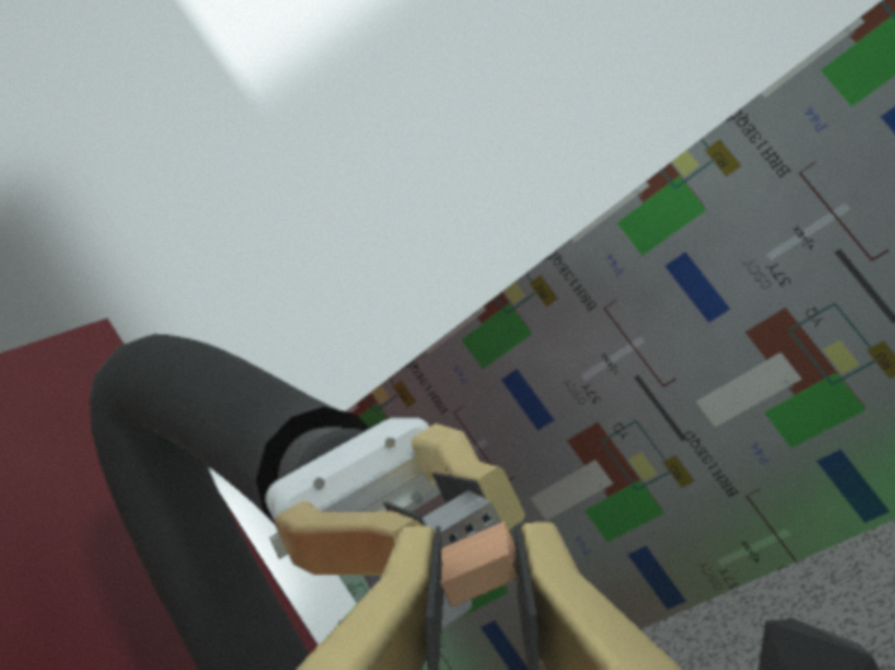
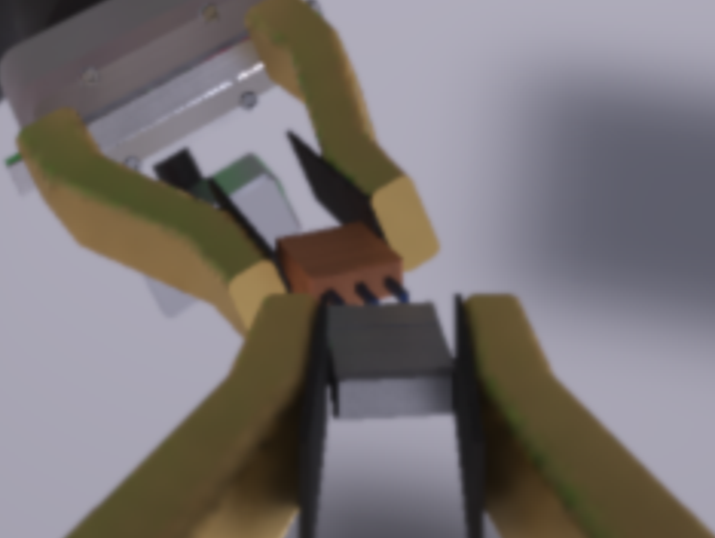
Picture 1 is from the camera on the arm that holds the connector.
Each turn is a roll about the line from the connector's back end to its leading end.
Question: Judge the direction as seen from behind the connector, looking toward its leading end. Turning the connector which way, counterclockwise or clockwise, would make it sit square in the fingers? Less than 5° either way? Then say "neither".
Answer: Clockwise
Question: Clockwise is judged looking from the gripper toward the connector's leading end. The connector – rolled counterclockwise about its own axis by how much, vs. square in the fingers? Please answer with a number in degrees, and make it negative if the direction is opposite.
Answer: 22
